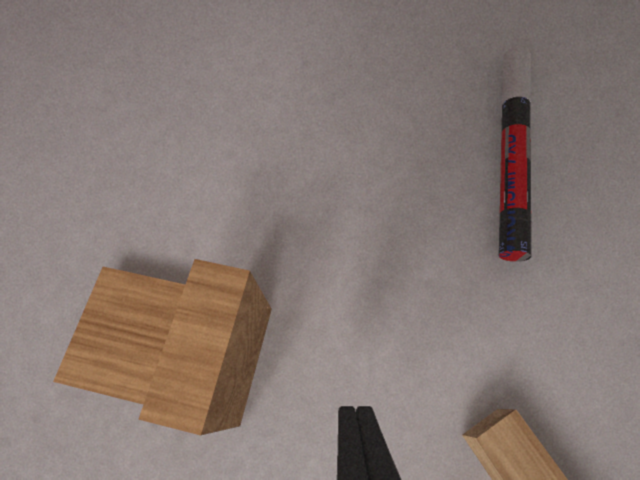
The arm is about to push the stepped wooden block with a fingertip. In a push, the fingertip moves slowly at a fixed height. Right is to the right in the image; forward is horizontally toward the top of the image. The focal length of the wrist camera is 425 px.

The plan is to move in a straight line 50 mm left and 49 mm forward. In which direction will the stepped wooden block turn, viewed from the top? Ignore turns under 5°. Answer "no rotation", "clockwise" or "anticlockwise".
anticlockwise
